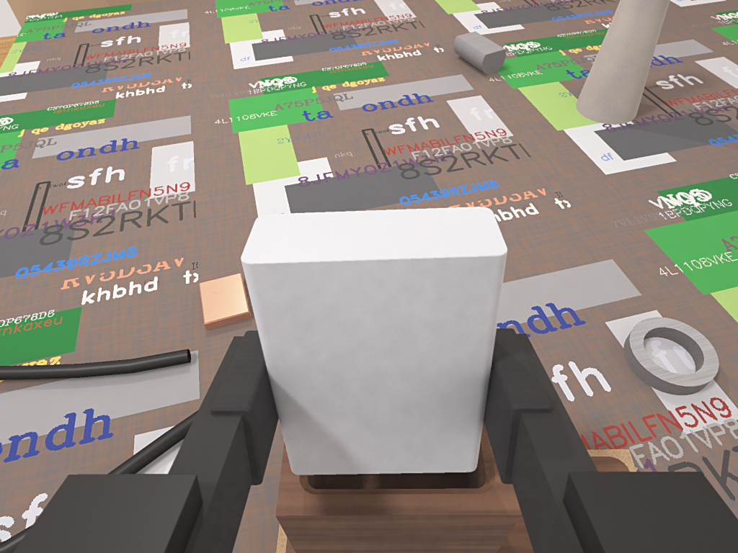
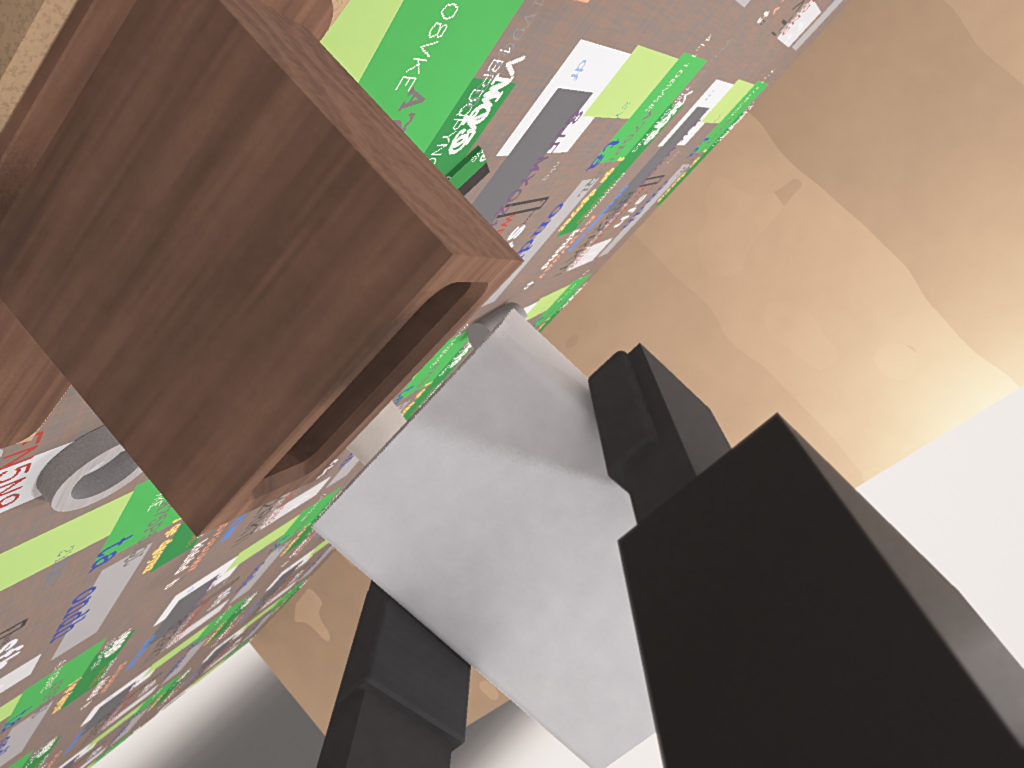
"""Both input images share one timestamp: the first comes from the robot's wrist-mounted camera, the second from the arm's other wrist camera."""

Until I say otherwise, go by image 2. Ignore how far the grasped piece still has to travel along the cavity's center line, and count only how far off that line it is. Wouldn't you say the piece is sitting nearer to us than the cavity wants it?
Yes
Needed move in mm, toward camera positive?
-2.8 mm
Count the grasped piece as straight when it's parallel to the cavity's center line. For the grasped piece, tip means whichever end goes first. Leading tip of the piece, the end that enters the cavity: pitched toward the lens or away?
Toward the lens
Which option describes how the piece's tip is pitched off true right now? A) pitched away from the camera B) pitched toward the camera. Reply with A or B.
B
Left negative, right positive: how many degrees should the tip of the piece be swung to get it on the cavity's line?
7°
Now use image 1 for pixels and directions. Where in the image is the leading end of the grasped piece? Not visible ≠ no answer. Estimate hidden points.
(383, 443)
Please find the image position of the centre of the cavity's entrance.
(395, 450)
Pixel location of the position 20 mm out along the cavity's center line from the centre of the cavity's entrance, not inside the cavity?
(397, 417)
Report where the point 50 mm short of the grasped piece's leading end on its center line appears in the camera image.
(375, 290)
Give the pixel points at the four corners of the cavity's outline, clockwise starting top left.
(311, 419), (478, 417), (489, 485), (305, 486)
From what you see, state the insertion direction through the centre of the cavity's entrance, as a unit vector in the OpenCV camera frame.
[0.03, 0.67, 0.75]
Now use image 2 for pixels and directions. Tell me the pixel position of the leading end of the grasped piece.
(411, 417)
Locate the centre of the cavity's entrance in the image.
(369, 392)
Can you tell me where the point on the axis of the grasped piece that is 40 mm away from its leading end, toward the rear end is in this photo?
(590, 578)
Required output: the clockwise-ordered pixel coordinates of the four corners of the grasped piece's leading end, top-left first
(514, 305), (496, 328), (306, 531), (347, 484)
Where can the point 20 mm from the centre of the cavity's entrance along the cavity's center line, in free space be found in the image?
(448, 482)
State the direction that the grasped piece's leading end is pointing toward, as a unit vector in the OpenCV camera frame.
[-0.73, -0.68, -0.09]
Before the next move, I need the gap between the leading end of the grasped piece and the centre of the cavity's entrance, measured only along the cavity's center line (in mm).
8.4 mm
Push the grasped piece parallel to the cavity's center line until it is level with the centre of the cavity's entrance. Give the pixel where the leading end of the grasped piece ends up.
(377, 379)
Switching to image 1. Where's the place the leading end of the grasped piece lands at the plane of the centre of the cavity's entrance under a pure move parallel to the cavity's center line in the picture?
(383, 456)
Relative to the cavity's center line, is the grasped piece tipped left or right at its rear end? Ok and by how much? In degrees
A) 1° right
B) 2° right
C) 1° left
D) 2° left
D
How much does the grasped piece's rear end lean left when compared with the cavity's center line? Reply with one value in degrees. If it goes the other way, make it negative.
2
